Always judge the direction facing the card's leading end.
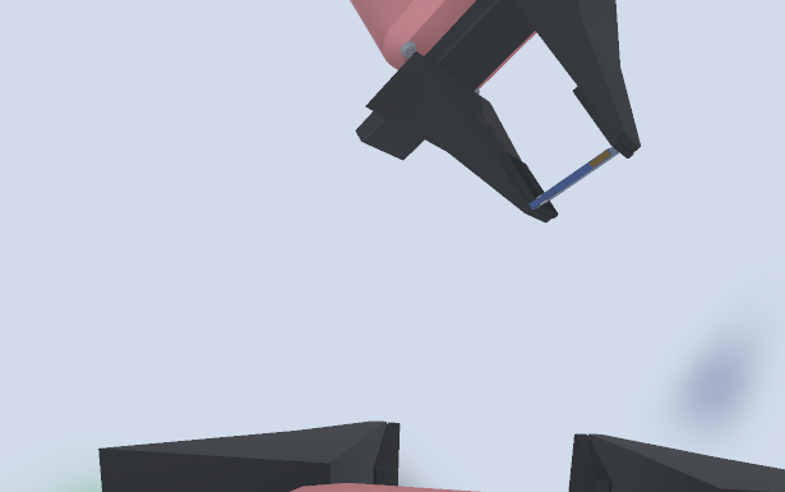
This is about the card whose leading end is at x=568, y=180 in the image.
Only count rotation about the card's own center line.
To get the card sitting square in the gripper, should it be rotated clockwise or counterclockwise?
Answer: Counterclockwise
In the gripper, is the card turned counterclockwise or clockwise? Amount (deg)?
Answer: Clockwise, 5°
